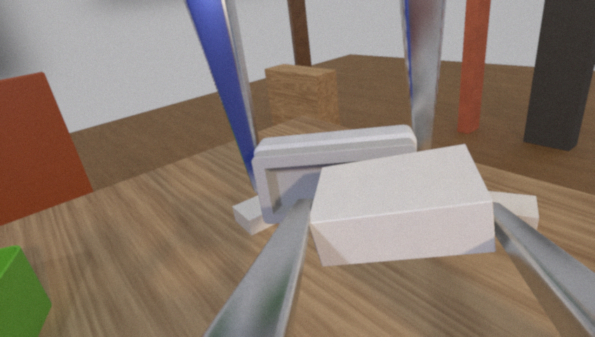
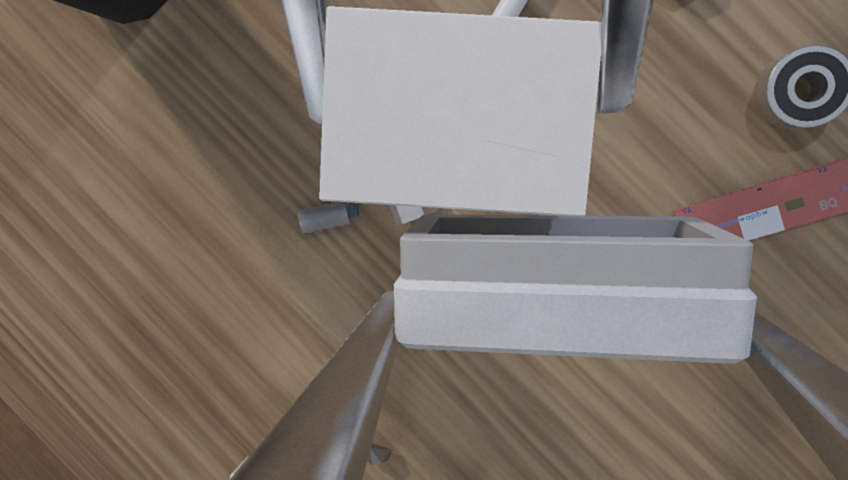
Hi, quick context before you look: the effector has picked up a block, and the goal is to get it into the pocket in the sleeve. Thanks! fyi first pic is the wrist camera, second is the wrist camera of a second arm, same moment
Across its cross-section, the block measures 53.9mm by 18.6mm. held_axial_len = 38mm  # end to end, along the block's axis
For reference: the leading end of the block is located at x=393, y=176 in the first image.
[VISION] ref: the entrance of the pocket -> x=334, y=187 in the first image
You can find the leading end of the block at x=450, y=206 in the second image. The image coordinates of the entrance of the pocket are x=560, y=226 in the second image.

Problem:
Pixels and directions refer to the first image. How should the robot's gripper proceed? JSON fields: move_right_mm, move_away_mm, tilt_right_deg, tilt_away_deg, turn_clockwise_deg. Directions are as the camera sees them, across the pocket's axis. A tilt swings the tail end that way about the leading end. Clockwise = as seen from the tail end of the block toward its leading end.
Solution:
{"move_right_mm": -24.3, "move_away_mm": 6.0, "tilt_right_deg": 3, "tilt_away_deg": -5, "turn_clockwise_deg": 7}
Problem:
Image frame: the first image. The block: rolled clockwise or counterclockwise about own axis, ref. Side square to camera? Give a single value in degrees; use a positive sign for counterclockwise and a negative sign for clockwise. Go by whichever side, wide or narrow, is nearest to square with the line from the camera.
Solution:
5
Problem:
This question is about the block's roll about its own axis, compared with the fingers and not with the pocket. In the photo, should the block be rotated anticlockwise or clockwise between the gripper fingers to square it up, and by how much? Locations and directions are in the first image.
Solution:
It should be rotated 13° clockwise between the fingers.
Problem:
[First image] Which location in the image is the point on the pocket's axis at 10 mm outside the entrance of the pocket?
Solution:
x=333, y=198
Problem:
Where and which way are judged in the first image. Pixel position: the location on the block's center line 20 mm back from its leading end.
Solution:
x=396, y=204
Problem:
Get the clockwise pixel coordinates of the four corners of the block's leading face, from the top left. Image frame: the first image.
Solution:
x=322, y=167, x=464, y=143, x=468, y=186, x=333, y=204
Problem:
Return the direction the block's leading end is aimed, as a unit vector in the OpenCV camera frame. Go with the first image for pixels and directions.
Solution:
[0.18, -0.48, 0.86]
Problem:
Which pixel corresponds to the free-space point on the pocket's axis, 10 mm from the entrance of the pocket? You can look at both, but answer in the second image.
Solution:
x=562, y=182
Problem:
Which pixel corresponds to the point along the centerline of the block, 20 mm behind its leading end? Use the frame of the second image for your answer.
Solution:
x=456, y=113
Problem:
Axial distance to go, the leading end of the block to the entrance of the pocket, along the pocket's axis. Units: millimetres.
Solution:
5.2 mm
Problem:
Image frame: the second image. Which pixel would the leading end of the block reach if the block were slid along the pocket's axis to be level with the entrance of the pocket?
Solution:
x=450, y=229
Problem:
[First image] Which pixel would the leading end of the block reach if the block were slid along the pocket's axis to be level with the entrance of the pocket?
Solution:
x=392, y=171
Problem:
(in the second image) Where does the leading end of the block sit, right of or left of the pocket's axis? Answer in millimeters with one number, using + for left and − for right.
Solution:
24.4
